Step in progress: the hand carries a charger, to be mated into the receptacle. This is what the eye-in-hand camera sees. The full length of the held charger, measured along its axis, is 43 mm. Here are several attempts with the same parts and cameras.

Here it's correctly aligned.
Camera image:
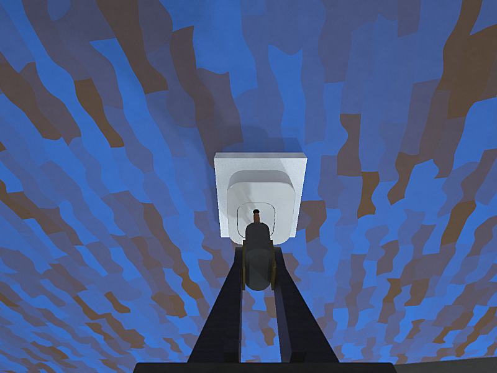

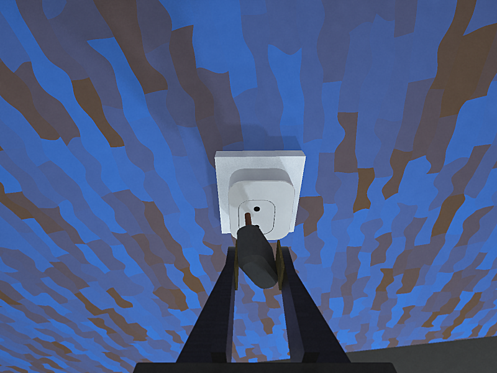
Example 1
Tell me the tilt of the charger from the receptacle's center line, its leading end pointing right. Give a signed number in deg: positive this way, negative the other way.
-3

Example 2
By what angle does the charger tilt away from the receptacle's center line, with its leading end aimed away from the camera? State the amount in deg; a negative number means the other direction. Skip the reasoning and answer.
-4

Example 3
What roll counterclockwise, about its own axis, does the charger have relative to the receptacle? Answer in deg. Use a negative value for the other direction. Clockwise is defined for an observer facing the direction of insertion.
25

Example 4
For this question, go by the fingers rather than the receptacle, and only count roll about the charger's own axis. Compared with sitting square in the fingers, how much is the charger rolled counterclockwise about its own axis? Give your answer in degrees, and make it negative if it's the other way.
25

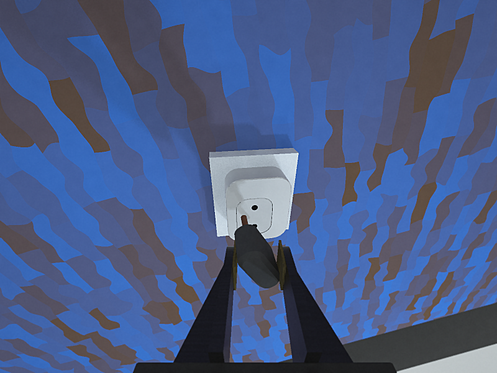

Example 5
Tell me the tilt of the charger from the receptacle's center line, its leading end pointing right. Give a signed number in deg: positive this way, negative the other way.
0

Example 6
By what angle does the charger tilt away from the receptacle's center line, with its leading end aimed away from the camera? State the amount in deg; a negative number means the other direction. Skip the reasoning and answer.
0

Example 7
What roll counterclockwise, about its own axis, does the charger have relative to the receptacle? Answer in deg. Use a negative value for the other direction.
29

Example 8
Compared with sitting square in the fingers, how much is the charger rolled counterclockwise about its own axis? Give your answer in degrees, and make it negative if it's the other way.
29

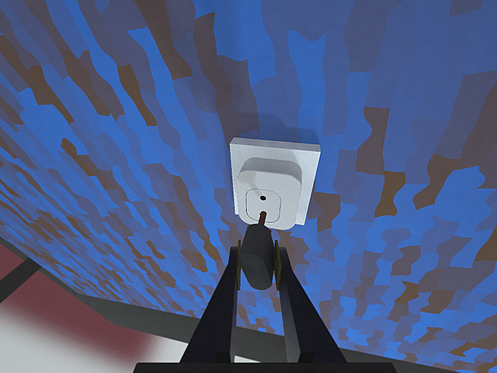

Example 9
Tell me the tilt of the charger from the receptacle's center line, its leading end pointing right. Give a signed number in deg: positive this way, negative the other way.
0

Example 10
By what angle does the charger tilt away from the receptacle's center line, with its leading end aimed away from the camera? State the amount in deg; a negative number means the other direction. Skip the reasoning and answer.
0

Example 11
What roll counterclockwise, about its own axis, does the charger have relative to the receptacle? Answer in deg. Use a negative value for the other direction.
14

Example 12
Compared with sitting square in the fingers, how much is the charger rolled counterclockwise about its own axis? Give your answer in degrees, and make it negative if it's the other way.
15

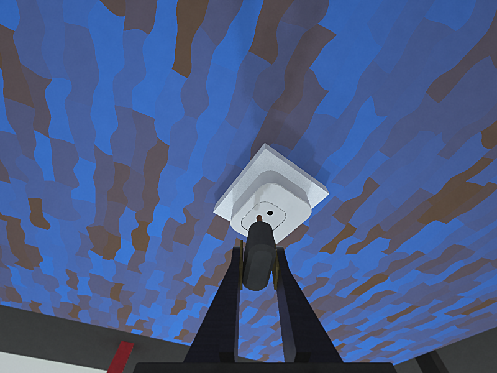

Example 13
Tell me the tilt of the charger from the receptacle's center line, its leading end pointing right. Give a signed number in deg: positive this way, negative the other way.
-2

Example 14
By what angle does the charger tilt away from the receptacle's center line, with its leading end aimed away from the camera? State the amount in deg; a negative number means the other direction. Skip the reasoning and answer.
9

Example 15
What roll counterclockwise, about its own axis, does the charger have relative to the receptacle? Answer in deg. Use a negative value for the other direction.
26

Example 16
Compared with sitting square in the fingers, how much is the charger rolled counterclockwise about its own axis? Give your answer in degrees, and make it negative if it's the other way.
-10
